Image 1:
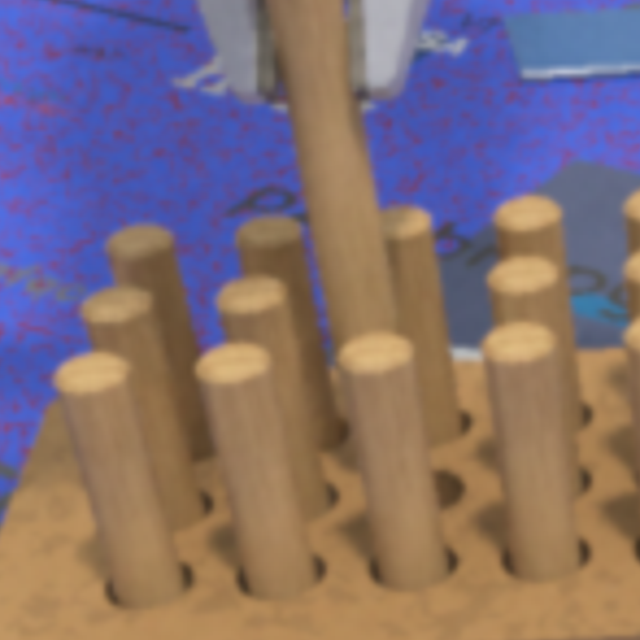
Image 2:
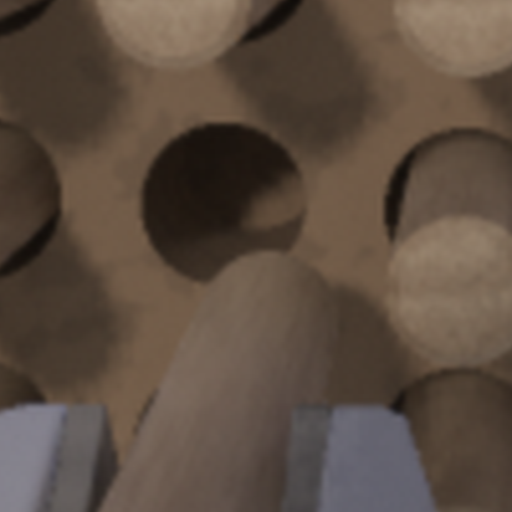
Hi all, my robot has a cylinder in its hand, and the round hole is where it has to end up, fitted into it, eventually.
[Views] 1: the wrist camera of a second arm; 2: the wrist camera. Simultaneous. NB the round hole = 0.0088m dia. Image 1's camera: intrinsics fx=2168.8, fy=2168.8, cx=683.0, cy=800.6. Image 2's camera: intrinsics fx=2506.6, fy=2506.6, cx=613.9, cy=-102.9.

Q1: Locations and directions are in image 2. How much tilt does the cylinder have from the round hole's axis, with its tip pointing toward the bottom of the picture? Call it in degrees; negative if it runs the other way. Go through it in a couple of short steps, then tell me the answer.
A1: Tip at (270, 316)
20 mm back along its center line: (228, 434)
If it were straight, that would be at (227, 415)
The difference has a component of 19.0 px toward the bottom of the picture
At about 24.36 px/mm, that's 19.0 / 24.36 = 0.8 mm
Its back end leans asin(0.8 / 20) = 2° that way, so its tip points toward the top of the picture
So: -2
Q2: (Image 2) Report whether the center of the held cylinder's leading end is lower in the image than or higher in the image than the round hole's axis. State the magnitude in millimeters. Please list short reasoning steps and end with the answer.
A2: Tip at (270, 316), round hole at (223, 203)
Gap along the axis ≈ 11.6 mm
Pushed straight in, it lands at (289, 272)
Its miss has a component of 69.5 px toward the bottom of the picture
Scale that way ≈ 18.68 px/mm
Offset = 69.5 / 18.68 = 3.7 mm
So: lower, 3.7 mm
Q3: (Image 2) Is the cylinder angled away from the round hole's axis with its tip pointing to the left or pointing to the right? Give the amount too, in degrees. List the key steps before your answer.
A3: Tip at (270, 316)
20 mm back along its center line: (228, 434)
If it were straight, that would be at (227, 415)
The difference has a component of 1.0 px to the right
At about 24.71 px/mm, that's 1.0 / 24.71 = 0.0 mm
Its back end leans asin(0.0 / 20) = 0° that way
So: 0°
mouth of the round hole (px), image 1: (422, 492)
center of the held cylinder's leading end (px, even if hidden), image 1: (372, 375)
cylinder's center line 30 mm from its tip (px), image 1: (318, 77)
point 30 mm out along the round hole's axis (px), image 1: (375, 217)
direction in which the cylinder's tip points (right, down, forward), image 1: [0.07, 0.78, 0.62]
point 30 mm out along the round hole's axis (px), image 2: (146, 317)
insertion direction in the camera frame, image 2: [-0.05, -0.03, 1.00]
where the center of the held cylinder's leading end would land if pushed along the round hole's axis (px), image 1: (390, 475)
